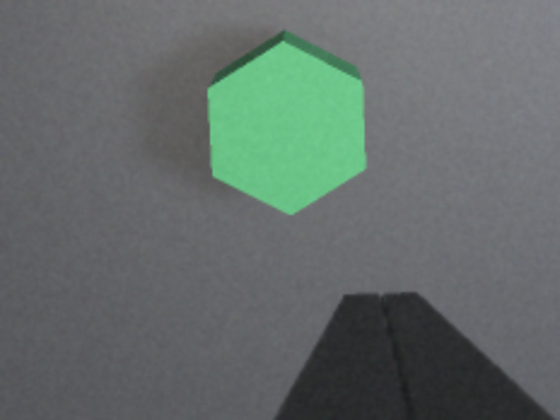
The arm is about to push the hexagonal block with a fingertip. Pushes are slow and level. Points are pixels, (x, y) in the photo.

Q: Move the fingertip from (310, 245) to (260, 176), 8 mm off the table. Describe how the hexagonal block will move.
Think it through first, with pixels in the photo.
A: In the photo, it goes mostly up.
The center of mass is at (287, 119).
The push's line passes left of the center of mass.
Pushing up, left of the center of mass, turns it clockwise.
Answer: It slides, and turns clockwise by about 15° (seen from above).
